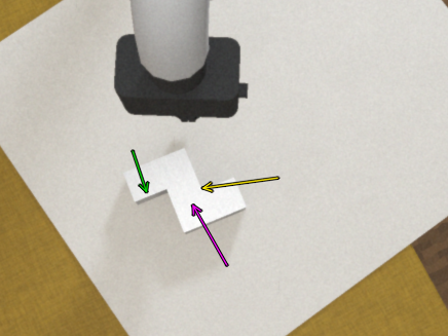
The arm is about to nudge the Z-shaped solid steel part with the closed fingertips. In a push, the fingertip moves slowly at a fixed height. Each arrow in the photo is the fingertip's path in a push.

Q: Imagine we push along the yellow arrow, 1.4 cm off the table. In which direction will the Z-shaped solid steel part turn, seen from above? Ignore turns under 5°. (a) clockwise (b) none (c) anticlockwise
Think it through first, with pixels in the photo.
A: The push goes from (277, 177) to (203, 188).
In the photo, it goes mostly left.
The center of mass is at (185, 191).
The push's line passes through the center of mass.
Pushing left, through the center of mass, slides it with almost no turn.
Answer: b
